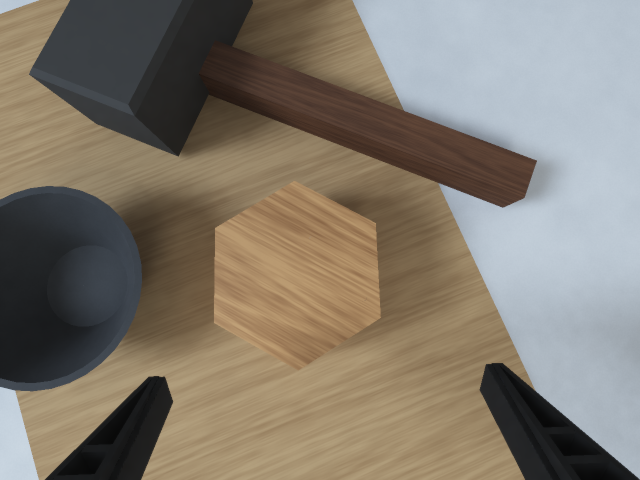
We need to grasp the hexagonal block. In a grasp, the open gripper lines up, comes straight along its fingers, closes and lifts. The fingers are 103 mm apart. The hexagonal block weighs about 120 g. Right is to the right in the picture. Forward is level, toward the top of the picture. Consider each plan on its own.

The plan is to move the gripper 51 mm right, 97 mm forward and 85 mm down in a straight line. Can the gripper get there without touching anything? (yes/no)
no

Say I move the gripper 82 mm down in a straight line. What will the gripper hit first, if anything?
The table

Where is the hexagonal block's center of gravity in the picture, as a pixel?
[299, 274]

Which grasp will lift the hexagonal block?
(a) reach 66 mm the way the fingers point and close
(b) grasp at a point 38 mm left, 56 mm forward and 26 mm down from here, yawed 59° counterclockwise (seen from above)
(a)

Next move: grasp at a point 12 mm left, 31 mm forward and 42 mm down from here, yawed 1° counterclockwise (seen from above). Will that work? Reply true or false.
true

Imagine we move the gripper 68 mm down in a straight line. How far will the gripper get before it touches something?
All the way

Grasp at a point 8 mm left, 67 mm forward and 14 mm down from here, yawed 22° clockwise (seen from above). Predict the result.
The fingers miss it, and close on air.

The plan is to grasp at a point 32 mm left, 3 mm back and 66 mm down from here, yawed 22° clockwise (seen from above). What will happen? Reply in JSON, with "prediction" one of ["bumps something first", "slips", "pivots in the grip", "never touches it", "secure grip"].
{"prediction": "bumps something first"}
